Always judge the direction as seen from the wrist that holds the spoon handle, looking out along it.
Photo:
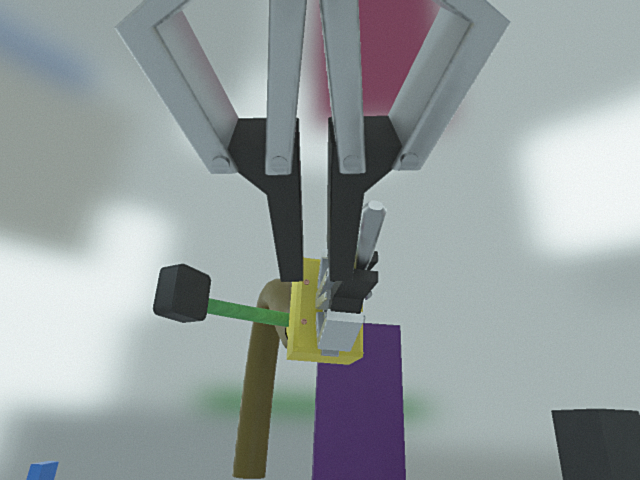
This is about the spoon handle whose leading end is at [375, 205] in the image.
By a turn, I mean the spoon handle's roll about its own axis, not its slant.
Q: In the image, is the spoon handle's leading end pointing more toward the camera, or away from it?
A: Toward
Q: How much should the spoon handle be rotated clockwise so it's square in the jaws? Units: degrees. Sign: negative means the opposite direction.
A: +11
